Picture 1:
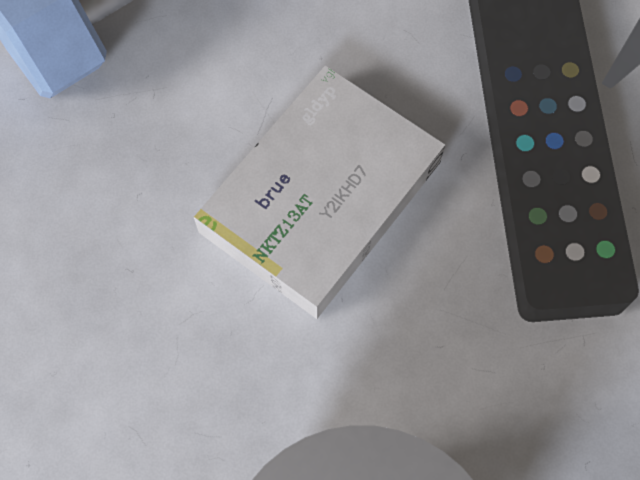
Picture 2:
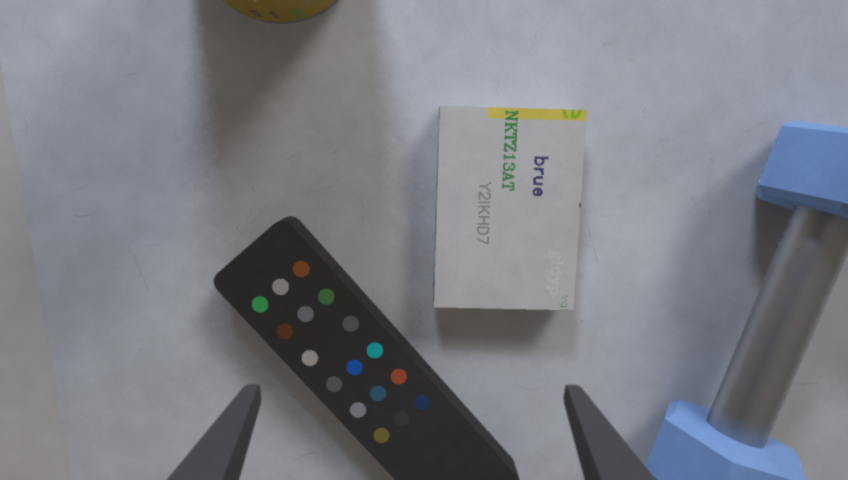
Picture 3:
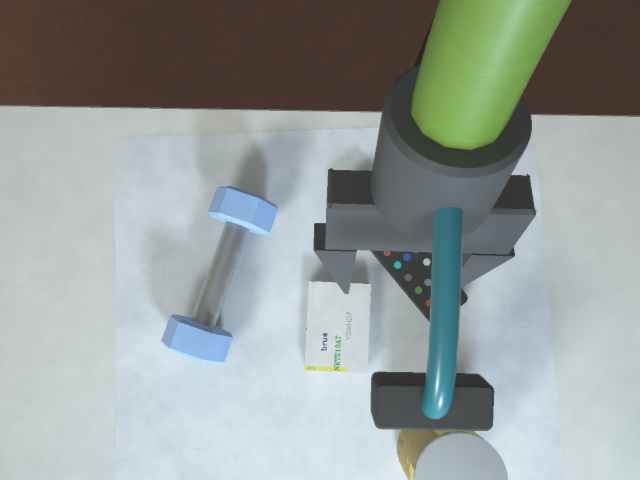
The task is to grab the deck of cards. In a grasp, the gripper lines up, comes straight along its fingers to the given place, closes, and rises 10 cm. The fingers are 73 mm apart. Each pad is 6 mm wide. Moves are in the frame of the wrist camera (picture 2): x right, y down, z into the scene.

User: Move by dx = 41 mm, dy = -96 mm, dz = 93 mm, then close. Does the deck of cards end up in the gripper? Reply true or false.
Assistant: false

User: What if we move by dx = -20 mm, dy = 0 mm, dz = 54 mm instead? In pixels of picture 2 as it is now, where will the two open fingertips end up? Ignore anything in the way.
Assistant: (245, 348) and (464, 349)

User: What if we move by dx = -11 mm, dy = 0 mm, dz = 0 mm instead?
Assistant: (215, 391) and (519, 391)
